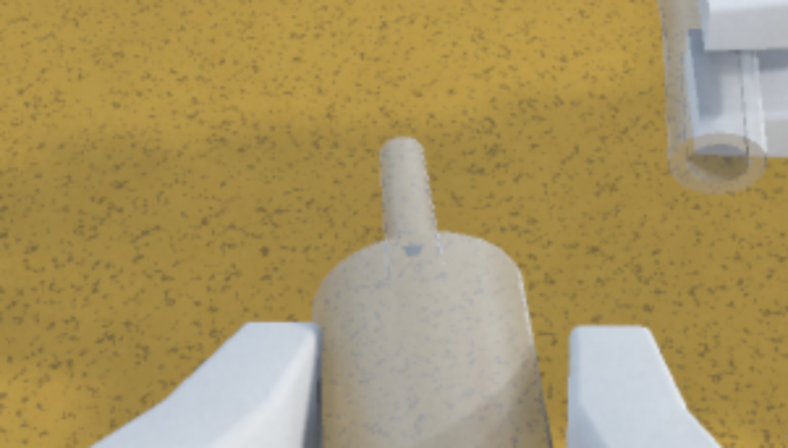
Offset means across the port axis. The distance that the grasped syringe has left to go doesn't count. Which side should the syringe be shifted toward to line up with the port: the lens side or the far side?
the far side
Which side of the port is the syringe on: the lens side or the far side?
the lens side
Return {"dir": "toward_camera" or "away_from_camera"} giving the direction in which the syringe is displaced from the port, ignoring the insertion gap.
{"dir": "toward_camera"}
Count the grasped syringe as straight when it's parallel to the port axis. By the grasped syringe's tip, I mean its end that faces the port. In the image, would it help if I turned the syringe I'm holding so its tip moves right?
Yes
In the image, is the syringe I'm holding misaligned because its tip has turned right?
No
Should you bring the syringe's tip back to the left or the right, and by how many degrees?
The right, 11°
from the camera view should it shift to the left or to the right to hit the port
to the right
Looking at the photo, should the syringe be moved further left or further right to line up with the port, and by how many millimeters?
Further right, 31.5 mm
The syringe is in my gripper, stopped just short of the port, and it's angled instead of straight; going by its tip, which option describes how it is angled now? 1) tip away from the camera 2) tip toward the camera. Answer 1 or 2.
1
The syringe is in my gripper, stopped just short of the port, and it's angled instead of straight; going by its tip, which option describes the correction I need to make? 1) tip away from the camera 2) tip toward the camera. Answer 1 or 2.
2
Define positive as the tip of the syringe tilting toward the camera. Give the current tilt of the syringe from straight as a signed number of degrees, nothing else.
-4
